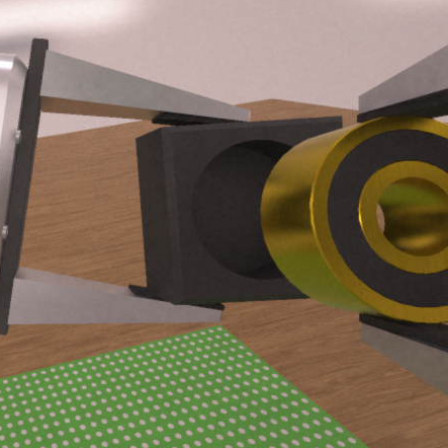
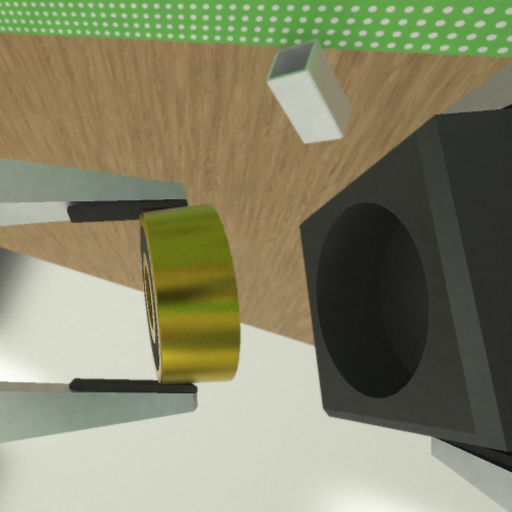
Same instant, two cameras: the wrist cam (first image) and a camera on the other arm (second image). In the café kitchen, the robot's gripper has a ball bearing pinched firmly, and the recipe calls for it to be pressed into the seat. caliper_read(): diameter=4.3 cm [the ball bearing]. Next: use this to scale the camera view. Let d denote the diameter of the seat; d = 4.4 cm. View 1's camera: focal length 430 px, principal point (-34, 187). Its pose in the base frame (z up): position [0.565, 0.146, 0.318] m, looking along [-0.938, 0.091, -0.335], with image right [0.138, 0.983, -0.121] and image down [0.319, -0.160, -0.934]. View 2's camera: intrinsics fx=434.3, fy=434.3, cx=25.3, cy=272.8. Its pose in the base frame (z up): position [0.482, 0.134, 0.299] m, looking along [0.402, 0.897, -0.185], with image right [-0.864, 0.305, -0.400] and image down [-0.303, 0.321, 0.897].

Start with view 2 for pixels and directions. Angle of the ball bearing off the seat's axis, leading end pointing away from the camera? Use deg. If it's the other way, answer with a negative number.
-0.9
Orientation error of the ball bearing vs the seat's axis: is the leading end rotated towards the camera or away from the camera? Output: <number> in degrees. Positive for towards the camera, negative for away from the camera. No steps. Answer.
0.9
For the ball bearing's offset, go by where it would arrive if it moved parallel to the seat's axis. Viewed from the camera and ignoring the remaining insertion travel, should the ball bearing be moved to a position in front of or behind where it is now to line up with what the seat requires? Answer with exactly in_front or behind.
in_front
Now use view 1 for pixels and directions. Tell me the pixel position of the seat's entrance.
(262, 209)
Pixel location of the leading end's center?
(350, 219)
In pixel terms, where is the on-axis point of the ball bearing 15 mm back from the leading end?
(413, 216)
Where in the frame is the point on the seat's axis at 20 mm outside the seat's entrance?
(311, 209)
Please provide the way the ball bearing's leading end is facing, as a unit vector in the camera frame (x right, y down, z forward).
[0.01, 0.12, 0.99]
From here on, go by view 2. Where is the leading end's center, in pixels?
(214, 291)
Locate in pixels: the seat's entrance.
(360, 298)
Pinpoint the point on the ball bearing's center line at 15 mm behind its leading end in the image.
(151, 297)
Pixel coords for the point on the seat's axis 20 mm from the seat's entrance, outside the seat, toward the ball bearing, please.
(265, 300)
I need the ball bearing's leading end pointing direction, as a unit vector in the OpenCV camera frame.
[0.97, -0.10, -0.21]
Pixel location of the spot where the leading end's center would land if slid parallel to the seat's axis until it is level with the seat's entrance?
(358, 288)
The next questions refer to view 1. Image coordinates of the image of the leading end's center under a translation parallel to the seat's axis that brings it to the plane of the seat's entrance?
(264, 216)
